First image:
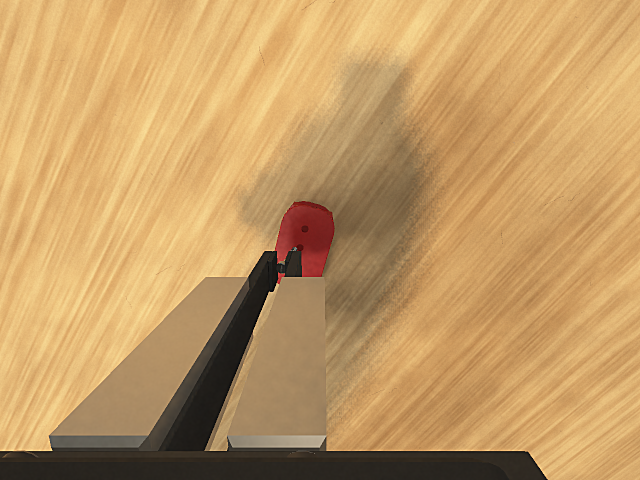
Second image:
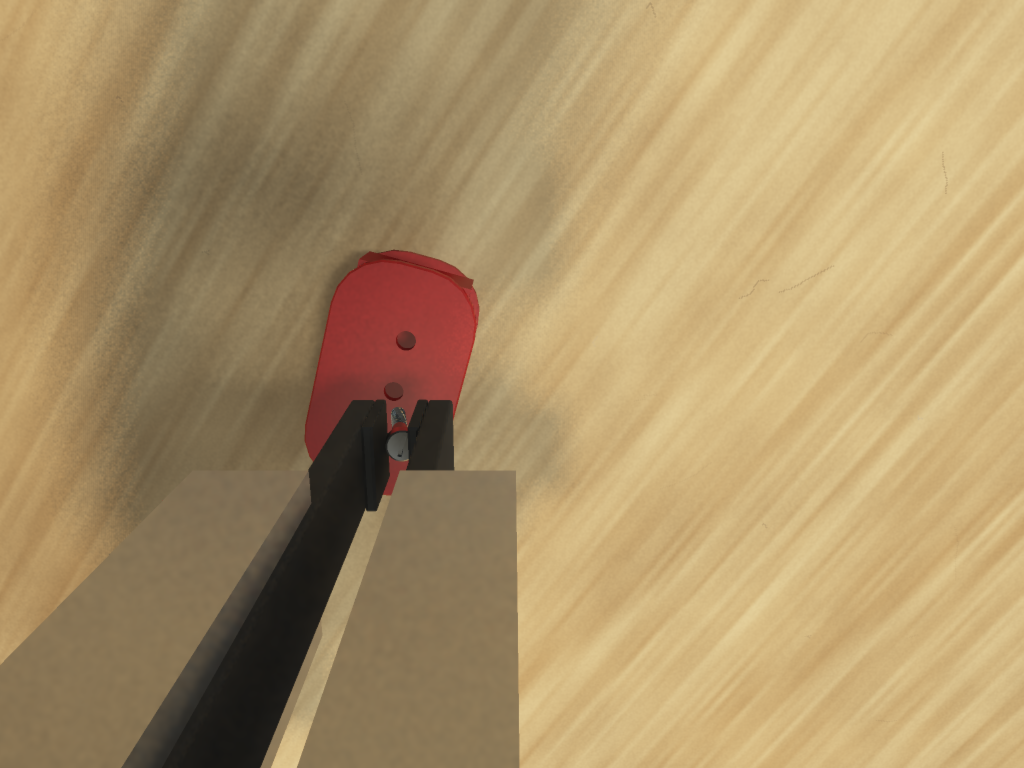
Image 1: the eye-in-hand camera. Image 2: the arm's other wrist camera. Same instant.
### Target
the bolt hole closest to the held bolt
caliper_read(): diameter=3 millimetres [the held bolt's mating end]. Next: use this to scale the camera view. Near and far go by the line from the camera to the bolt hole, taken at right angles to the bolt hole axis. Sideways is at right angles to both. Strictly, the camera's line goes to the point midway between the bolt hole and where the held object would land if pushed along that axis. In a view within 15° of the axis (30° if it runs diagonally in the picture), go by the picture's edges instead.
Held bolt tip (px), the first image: (294,249)
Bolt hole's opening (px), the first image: (300,247)
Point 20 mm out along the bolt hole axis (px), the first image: (297,259)
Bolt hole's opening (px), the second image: (393,391)
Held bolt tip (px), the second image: (398,413)
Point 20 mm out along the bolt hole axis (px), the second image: (378,423)
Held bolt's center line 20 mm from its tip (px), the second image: (401,440)
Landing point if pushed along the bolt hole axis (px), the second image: (403,400)
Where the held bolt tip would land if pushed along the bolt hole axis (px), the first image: (296,244)
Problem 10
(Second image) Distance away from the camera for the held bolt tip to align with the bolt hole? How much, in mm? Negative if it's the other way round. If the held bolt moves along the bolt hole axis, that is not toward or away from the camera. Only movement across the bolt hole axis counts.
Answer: -1
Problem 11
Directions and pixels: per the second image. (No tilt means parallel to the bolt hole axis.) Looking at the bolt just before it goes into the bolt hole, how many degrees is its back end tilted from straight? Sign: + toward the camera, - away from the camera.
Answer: +9°
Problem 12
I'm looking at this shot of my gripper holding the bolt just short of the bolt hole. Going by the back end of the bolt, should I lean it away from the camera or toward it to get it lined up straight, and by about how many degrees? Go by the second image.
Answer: Away from the camera, 9°
